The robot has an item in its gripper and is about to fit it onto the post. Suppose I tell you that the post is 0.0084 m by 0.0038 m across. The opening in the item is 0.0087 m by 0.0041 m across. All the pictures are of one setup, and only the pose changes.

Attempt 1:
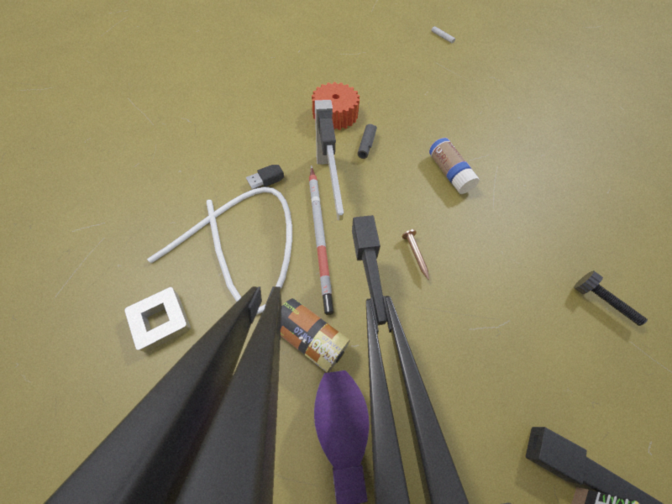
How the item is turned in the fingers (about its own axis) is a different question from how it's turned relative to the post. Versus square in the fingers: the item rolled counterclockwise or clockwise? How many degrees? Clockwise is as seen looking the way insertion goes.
5 degrees clockwise

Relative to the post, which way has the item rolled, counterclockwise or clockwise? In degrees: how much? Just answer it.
2 degrees counterclockwise

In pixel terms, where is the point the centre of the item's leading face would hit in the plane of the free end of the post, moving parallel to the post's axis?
[362, 223]

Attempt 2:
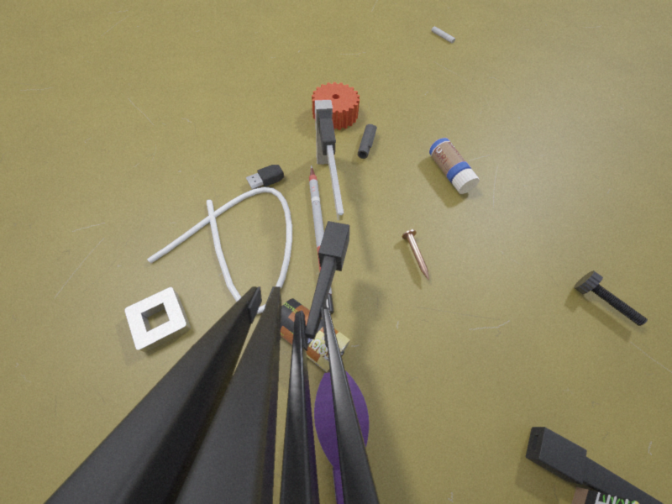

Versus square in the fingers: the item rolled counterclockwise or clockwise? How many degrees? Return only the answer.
4 degrees clockwise

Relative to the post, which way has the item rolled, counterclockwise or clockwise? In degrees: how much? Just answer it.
4 degrees counterclockwise

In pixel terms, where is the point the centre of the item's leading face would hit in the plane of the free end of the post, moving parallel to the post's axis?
[336, 217]

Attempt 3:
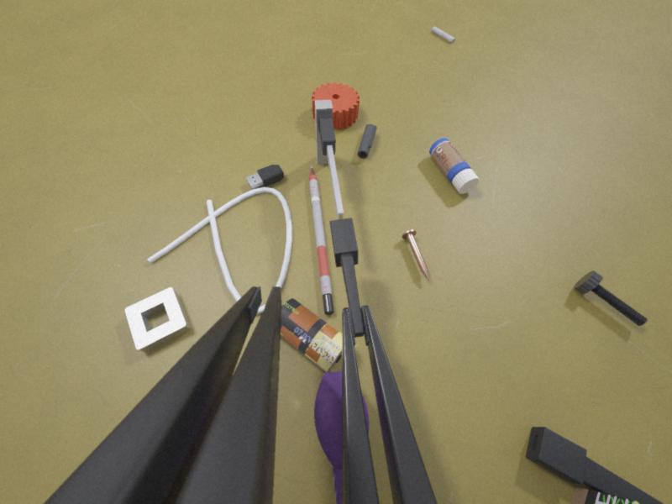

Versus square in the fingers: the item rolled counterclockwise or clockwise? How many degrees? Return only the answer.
5 degrees counterclockwise

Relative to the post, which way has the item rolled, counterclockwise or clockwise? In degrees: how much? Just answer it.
5 degrees counterclockwise

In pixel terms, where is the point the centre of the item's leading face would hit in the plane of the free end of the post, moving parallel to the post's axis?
[339, 216]

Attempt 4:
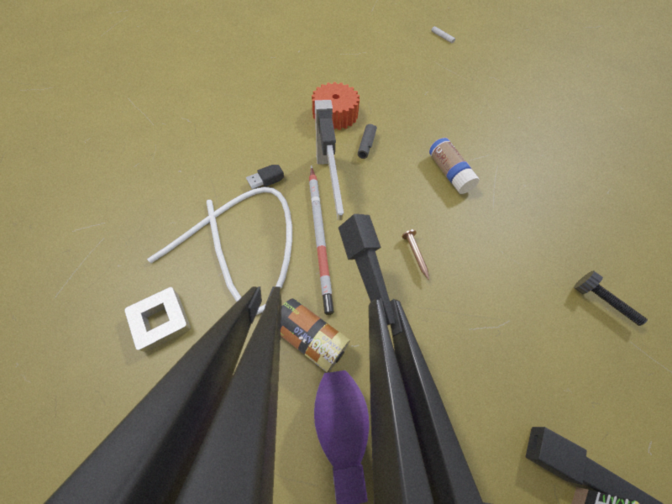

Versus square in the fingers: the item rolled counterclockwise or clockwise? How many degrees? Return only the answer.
9 degrees clockwise

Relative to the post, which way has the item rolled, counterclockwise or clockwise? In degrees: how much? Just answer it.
31 degrees clockwise

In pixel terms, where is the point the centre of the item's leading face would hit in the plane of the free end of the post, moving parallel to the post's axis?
[352, 216]

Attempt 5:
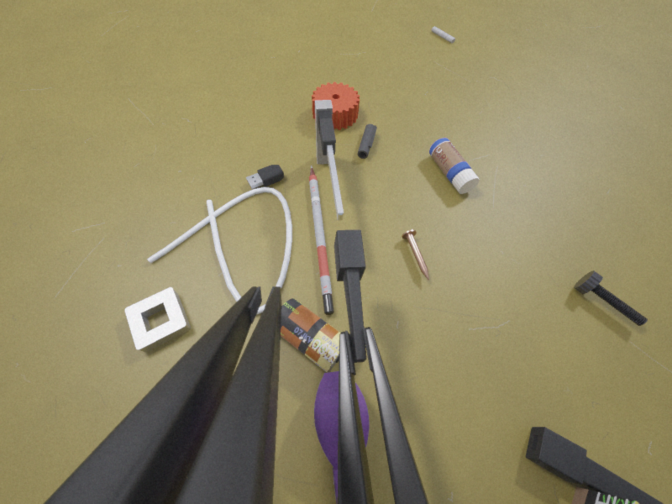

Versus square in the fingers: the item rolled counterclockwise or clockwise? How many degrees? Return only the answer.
17 degrees clockwise

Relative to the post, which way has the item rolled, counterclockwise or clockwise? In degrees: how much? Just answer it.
3 degrees clockwise

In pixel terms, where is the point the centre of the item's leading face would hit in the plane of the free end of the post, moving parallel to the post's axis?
[341, 206]

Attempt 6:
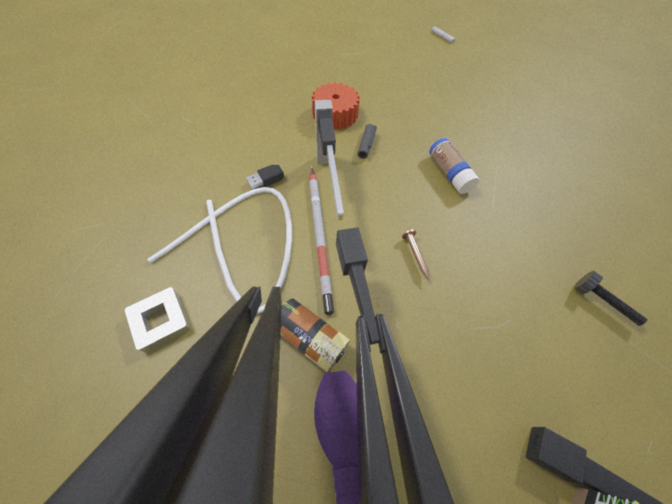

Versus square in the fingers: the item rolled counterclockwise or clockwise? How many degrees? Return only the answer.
2 degrees counterclockwise

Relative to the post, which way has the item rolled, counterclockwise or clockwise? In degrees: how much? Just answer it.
1 degree clockwise

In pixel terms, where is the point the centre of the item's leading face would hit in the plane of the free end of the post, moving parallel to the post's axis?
[344, 220]
